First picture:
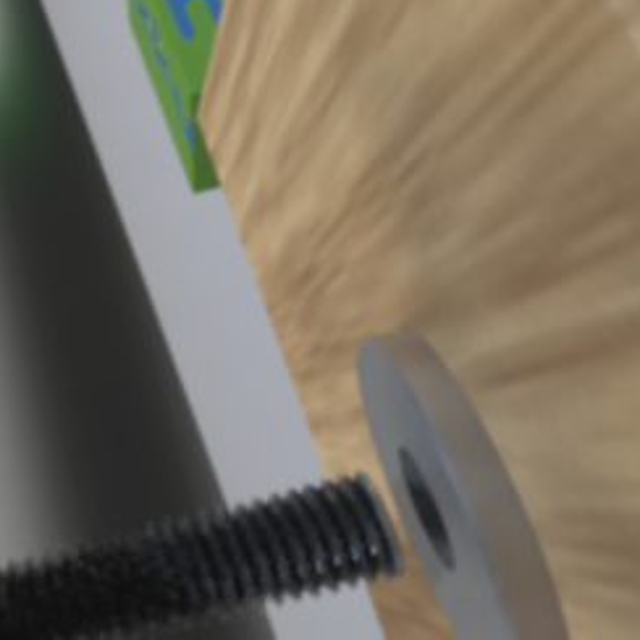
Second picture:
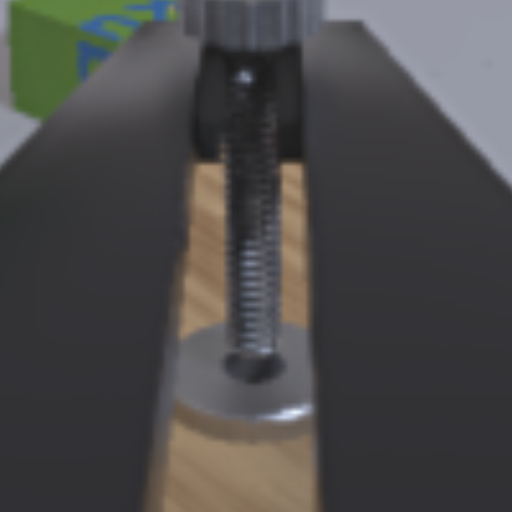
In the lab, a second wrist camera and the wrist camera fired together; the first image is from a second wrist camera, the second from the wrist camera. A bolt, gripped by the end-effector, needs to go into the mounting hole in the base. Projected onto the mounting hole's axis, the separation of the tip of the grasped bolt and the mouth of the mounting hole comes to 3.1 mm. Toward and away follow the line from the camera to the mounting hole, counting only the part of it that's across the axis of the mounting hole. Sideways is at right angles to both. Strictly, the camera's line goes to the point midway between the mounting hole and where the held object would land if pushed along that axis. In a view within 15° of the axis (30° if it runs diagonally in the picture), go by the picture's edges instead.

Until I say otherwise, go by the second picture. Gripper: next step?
It's lined up and straight, so slide it straight in.
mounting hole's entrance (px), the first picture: (425, 507)
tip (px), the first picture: (383, 521)
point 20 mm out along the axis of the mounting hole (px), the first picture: (140, 578)
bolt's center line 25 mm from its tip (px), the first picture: (25, 611)
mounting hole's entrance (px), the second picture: (253, 365)
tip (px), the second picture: (253, 343)
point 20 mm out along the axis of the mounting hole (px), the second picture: (252, 204)
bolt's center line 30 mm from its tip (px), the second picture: (251, 90)
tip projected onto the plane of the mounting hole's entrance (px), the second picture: (253, 366)
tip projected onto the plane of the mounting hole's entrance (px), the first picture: (427, 510)
